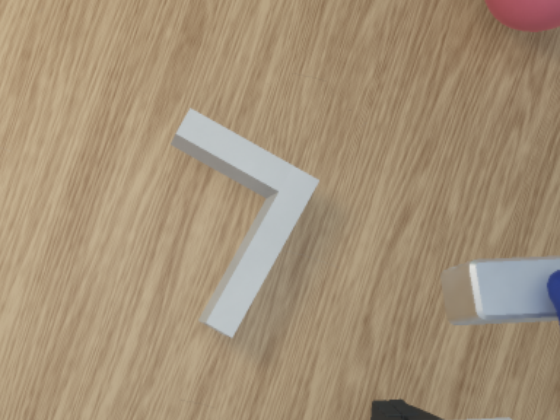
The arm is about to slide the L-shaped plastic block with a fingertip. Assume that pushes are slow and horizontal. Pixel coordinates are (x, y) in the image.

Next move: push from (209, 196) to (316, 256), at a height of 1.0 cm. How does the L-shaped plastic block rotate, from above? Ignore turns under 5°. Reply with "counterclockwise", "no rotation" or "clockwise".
no rotation
